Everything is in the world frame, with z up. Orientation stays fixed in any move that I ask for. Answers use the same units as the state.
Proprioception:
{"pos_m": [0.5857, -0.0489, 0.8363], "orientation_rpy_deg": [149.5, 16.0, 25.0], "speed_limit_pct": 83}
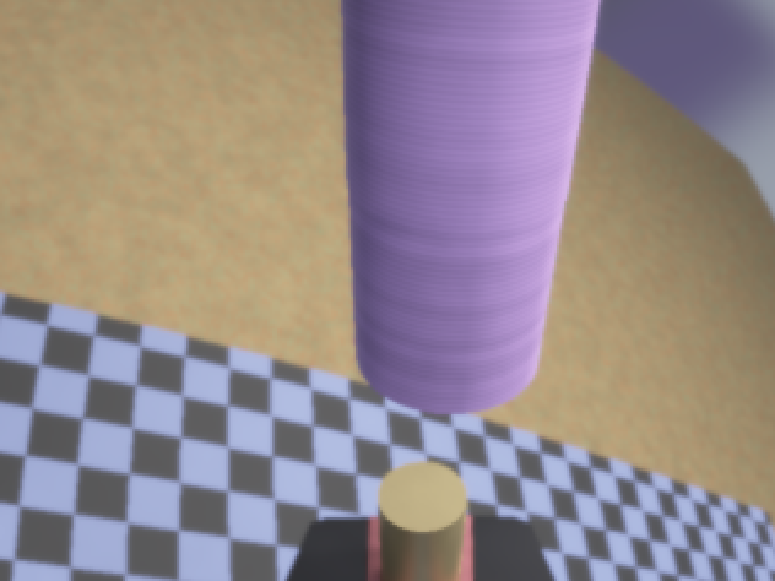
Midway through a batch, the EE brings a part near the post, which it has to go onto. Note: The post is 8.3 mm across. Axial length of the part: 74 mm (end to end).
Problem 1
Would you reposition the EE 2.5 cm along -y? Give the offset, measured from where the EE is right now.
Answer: [0.0000, -0.0250, 0.0000]
